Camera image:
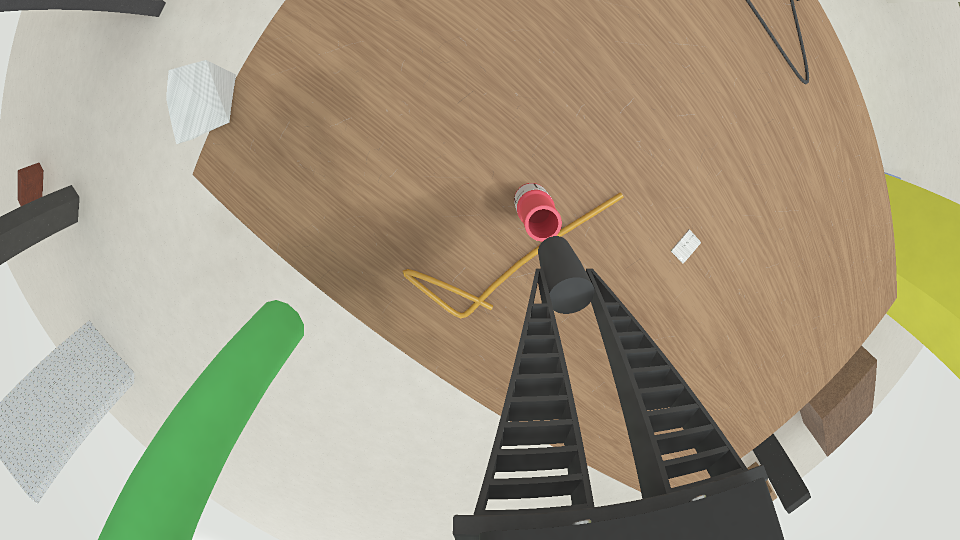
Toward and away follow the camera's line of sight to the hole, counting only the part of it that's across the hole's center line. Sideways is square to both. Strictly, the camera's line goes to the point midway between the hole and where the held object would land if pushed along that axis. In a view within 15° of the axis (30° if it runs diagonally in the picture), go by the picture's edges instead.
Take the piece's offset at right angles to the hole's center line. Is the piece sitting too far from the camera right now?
No
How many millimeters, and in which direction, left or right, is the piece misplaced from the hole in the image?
1.1 mm, left
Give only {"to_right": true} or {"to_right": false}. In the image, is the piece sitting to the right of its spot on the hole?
{"to_right": false}
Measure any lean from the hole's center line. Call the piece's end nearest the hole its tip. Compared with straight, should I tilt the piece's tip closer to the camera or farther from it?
Farther from the camera.
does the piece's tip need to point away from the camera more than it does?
yes
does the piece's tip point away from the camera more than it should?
no
